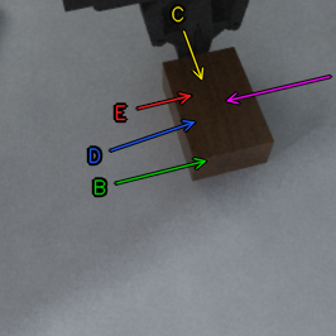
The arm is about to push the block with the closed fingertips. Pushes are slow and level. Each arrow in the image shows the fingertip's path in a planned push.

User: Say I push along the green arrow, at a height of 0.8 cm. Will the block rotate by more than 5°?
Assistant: Yes
